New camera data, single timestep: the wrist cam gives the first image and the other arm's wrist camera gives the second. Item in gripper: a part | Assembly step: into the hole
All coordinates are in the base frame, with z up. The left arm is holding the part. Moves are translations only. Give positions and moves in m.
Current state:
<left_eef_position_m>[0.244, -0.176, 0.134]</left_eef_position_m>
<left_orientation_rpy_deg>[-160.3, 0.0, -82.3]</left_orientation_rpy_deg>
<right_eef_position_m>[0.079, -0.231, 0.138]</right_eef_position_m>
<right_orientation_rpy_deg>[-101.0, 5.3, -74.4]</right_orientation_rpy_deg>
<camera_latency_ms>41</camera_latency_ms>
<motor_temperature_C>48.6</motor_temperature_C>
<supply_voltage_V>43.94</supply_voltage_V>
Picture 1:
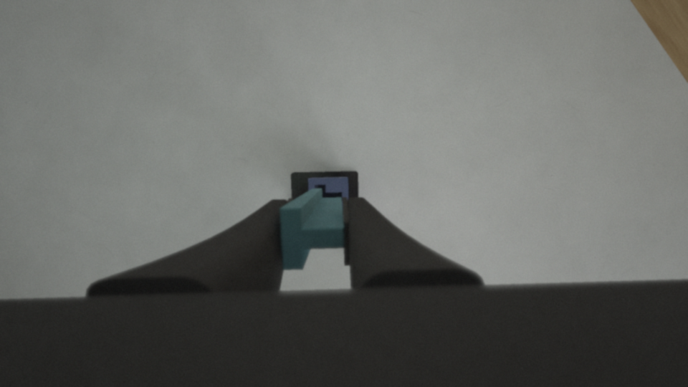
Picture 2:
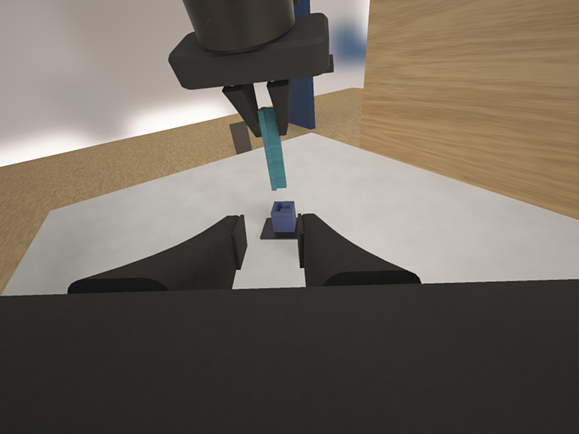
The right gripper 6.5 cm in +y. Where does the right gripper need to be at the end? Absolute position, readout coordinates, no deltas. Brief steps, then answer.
Now at [0.079, -0.231, 0.138]
Move by [0.000, 0.065, 0.000]
x: 0.079 + 0.000 = 0.079
y: -0.231 + 0.065 = -0.166
z: 0.138 + 0.000 = 0.138
=> [0.079, -0.166, 0.138]
